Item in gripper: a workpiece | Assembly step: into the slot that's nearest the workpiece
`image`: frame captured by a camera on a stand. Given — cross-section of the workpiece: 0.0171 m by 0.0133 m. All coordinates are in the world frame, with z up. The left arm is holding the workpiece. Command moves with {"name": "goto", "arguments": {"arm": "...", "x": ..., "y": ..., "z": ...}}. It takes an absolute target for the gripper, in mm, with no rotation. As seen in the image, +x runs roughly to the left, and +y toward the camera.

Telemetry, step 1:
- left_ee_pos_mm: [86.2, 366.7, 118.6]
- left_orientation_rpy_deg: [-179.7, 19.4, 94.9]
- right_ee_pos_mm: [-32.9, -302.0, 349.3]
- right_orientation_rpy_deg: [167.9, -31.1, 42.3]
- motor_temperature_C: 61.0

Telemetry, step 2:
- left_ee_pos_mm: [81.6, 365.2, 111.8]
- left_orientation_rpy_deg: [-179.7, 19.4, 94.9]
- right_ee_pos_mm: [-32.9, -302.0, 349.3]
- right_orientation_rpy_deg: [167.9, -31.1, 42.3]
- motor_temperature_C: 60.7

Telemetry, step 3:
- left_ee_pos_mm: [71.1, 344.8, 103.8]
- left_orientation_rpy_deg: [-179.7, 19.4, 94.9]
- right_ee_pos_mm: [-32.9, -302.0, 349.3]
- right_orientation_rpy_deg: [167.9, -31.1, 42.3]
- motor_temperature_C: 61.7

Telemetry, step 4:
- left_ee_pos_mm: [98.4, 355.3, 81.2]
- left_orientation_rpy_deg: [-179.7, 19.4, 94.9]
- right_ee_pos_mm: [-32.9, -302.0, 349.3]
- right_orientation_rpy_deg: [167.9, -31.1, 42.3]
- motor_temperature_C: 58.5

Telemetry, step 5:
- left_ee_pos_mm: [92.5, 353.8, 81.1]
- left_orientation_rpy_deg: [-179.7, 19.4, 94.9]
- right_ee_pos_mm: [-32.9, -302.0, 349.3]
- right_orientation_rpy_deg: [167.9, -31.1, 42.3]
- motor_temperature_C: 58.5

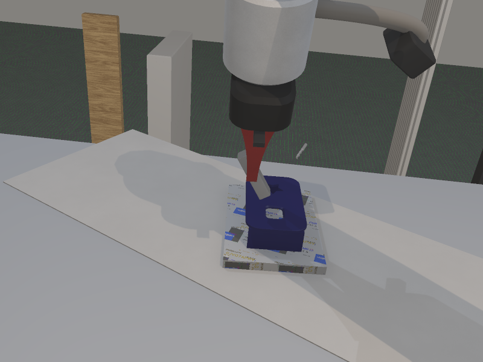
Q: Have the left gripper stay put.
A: {"name": "goto", "arguments": {"arm": "left", "x": 92.5, "y": 353.8, "z": 81.1}}
